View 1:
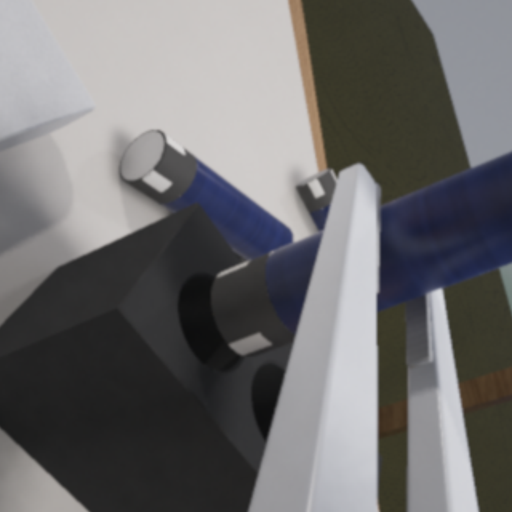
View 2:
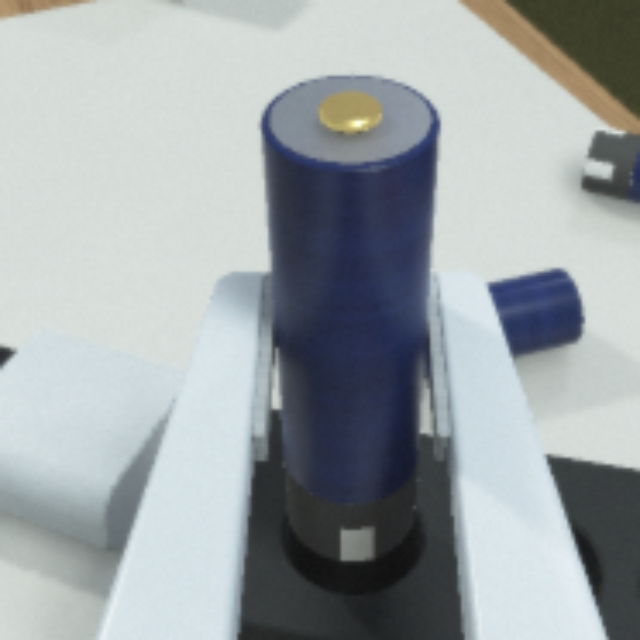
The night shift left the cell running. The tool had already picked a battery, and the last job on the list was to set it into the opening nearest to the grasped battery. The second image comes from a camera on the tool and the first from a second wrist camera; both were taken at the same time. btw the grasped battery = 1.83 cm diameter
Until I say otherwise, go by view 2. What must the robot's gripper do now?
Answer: It's lined up and straight, so slide it straight in.
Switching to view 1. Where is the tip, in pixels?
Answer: (239,313)
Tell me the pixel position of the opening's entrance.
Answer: (214,322)
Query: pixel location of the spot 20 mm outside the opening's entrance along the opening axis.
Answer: (295,290)
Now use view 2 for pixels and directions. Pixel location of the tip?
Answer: (351,508)
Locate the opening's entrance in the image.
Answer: (353,531)
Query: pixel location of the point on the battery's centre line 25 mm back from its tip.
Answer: (351,388)
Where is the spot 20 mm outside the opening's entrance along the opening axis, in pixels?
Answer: (353,444)
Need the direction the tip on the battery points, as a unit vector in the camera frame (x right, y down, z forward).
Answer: [0.00, 0.75, 0.67]
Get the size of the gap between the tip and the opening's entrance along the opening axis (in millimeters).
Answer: 7
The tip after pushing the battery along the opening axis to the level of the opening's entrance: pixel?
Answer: (351,536)
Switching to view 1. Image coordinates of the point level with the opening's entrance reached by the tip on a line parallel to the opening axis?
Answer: (213,324)
